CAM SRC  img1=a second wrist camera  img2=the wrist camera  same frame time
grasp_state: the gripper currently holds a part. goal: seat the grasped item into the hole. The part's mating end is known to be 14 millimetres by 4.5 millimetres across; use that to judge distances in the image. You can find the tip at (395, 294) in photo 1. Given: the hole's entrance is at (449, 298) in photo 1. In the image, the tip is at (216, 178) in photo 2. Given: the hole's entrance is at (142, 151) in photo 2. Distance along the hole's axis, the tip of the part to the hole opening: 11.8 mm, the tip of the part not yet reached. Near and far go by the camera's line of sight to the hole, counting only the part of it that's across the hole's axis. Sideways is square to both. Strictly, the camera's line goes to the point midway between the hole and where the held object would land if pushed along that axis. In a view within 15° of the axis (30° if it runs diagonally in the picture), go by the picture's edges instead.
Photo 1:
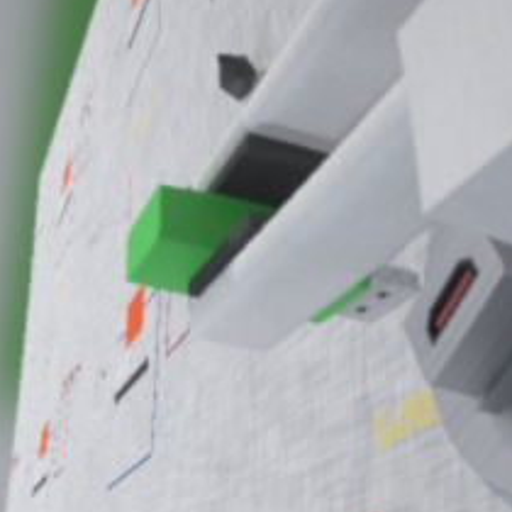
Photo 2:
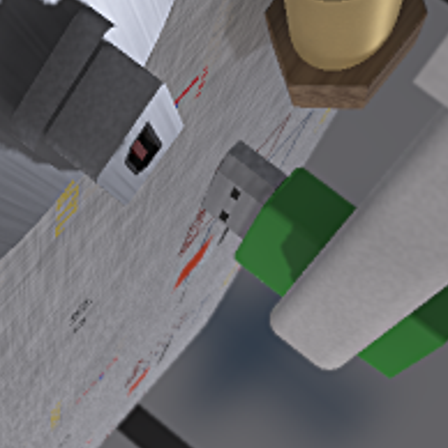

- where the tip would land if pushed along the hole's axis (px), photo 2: (156, 132)
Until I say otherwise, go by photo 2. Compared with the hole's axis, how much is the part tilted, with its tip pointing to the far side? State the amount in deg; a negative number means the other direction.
0
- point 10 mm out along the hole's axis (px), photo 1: (398, 283)
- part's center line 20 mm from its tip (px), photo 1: (277, 264)
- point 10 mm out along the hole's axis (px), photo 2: (193, 190)
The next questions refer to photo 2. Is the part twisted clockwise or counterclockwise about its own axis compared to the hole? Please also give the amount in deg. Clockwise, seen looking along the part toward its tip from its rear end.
29° clockwise
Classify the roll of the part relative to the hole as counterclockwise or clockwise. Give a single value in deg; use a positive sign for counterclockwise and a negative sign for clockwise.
-29
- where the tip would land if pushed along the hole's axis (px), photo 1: (456, 312)
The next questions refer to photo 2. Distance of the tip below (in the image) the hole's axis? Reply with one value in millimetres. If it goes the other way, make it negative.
-3.3
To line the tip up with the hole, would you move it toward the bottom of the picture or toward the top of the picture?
down
